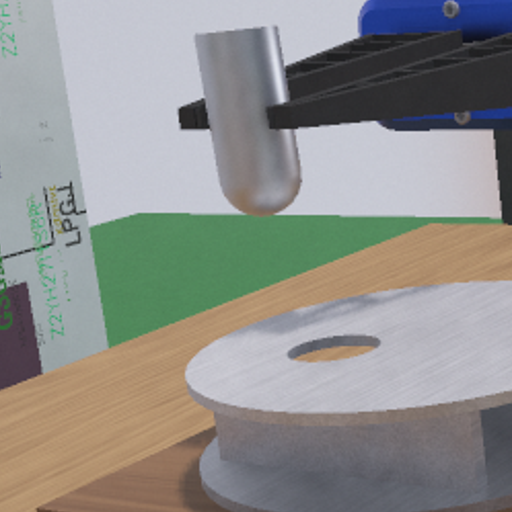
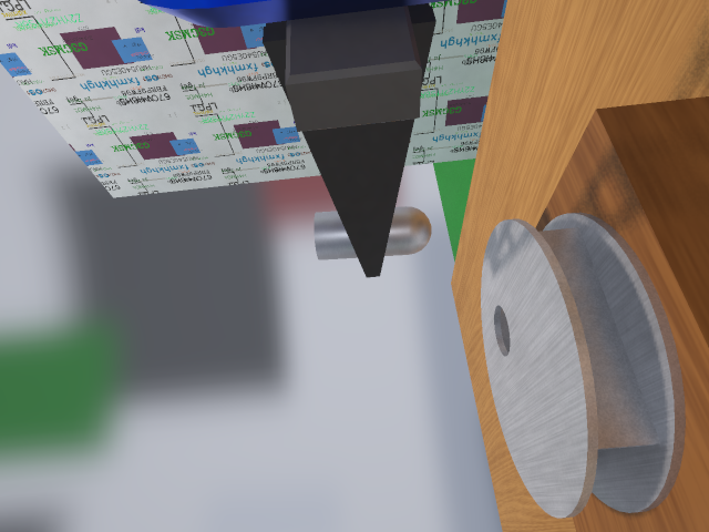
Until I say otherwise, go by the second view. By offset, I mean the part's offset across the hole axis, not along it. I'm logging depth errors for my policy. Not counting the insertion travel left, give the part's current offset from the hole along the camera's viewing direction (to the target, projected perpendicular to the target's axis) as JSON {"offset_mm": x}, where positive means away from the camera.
{"offset_mm": -4.9}

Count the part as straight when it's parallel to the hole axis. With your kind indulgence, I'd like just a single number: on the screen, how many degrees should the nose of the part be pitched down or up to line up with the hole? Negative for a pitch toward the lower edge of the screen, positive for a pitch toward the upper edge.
+2°

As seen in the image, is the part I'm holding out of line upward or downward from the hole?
upward

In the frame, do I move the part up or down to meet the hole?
down

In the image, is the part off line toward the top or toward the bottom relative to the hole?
Toward the top
